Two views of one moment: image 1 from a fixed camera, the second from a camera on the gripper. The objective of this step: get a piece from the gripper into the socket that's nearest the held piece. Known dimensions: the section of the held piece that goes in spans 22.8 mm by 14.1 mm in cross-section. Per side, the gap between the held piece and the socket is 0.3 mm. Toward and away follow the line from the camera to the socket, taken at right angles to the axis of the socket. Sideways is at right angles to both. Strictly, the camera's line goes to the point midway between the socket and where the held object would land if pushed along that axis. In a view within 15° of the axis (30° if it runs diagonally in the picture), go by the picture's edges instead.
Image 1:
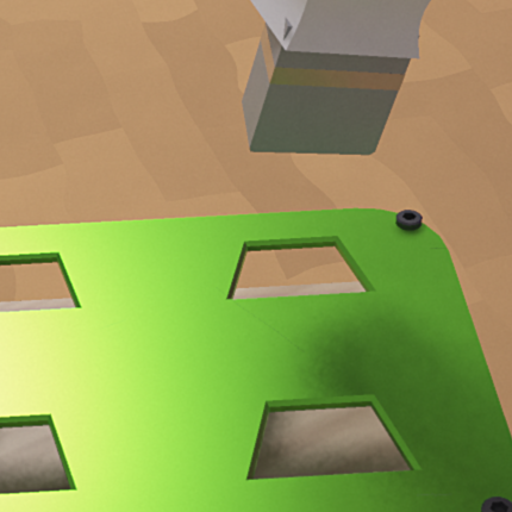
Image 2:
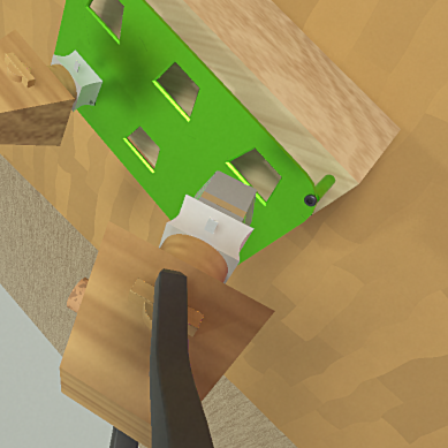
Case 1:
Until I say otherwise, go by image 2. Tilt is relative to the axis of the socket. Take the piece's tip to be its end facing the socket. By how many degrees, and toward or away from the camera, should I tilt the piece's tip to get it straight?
2 degrees, toward the camera.
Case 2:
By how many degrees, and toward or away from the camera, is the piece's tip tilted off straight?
2 degrees, away from the camera.
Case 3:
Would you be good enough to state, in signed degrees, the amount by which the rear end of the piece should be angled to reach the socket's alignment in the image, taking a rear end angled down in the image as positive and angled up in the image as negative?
-16°
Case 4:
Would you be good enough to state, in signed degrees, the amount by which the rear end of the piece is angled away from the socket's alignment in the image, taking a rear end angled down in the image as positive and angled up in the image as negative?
+16°
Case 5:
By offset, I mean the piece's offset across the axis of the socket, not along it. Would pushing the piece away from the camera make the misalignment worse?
No
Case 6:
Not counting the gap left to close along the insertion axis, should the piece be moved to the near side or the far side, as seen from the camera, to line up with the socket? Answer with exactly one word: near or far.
far
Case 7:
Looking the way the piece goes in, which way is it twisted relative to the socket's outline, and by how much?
Counterclockwise, 15°
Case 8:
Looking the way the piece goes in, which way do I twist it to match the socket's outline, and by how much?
Clockwise, 15°
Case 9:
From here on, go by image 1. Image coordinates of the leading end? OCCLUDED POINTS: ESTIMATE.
(296, 130)
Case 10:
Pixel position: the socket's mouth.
(295, 266)
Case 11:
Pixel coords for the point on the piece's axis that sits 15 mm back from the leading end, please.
(322, 51)
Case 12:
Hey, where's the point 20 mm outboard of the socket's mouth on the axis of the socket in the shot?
(297, 170)
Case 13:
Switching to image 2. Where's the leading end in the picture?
(230, 192)
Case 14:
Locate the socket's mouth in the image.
(256, 173)
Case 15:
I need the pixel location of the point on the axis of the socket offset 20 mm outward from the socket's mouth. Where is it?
(230, 193)
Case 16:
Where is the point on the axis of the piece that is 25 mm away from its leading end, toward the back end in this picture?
(205, 239)
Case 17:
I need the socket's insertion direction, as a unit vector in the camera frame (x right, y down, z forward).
[0.63, -0.43, 0.64]
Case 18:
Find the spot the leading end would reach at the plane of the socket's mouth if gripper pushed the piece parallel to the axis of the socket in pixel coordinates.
(263, 167)
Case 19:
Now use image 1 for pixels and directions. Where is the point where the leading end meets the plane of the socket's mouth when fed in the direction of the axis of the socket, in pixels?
(293, 249)
